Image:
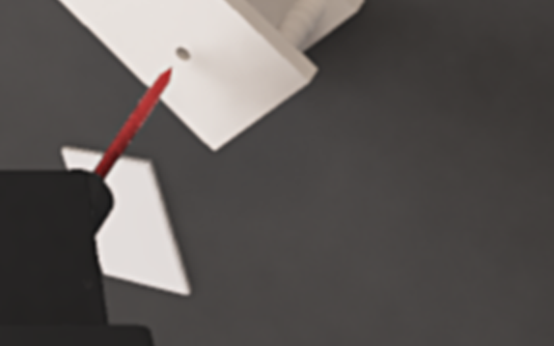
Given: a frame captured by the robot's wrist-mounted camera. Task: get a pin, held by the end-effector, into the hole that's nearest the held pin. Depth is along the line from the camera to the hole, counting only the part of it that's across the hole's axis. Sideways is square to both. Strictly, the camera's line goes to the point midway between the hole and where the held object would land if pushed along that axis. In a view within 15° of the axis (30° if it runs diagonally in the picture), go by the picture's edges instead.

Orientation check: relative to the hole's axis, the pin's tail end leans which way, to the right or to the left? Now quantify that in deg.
4 degrees right
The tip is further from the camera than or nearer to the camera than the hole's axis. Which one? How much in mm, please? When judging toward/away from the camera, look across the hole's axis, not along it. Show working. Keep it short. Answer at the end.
Tip at x=171, y=67, hole at x=182, y=54
Gap along the axis ≈ 3.9 mm
Pushed straight in, it lands at x=182, y=54
Its miss has a component of 0.3 px further from the camera
Scale that way ≈ 4.2 px/mm
Offset = 0.3 / 4.2 = 0.1 mm
Answer: 0.1 mm further
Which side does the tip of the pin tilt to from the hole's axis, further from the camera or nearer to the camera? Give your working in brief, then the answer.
Tip at x=171, y=67
20 mm back along its center line: x=123, y=139
If it were straight, that would be at x=110, y=140
The difference has a component of 7.6 px nearer to the camera
At about 4.17 px/mm, that's 7.6 / 4.17 = 1.8 mm
Its tail end leans asin(1.8 / 20) = 5° that way, so its tip points further from the camera
Answer: further
